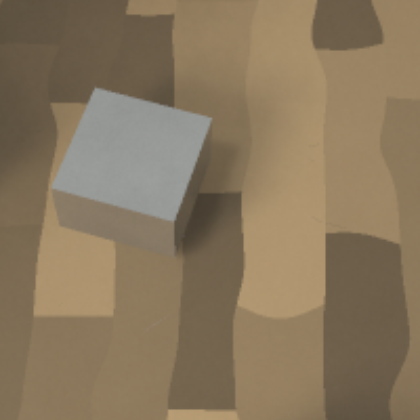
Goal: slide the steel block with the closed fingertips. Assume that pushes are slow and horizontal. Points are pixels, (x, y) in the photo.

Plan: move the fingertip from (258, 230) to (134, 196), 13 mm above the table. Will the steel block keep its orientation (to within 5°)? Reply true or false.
false
